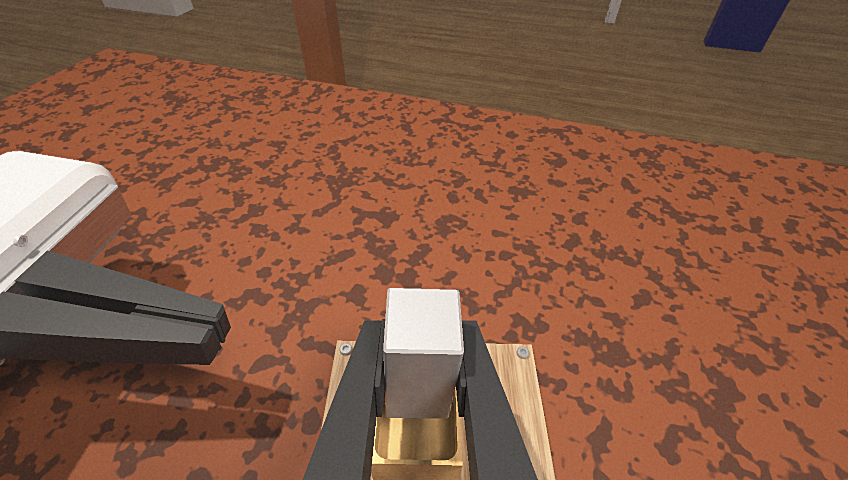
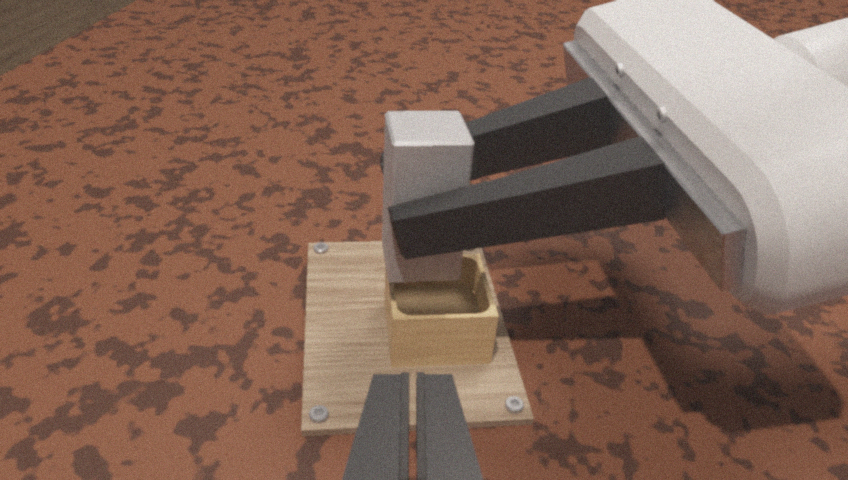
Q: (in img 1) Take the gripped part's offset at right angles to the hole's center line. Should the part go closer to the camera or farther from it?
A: Closer
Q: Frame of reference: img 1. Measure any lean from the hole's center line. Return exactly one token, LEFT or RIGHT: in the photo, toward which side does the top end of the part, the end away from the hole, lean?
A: RIGHT
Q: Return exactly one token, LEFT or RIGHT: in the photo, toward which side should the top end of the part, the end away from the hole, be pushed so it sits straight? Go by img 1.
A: LEFT
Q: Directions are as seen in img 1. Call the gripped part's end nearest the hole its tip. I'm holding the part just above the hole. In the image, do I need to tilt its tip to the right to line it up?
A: Yes
